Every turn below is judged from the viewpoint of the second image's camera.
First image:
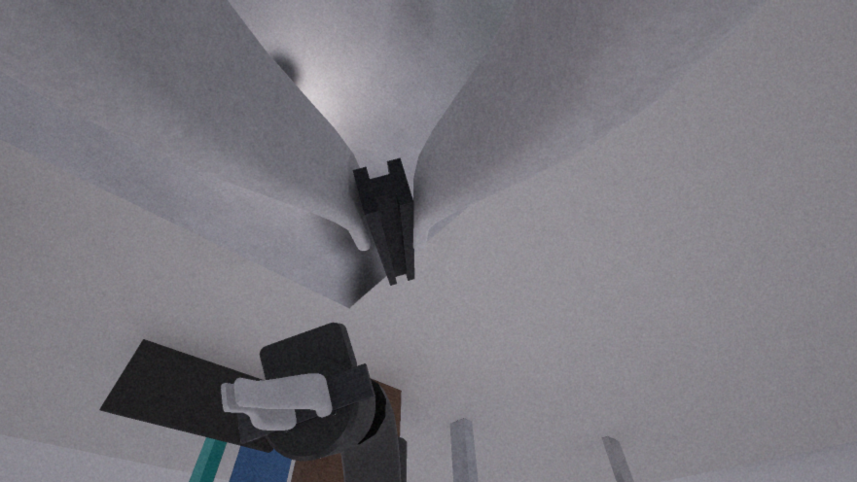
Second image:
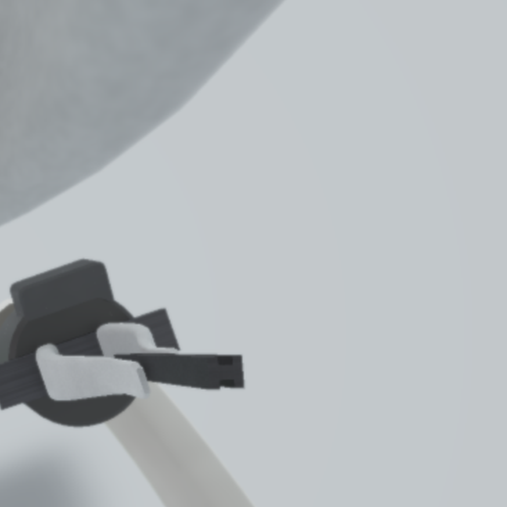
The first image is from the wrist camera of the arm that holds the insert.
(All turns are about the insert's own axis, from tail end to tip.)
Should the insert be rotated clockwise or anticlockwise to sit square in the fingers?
anticlockwise
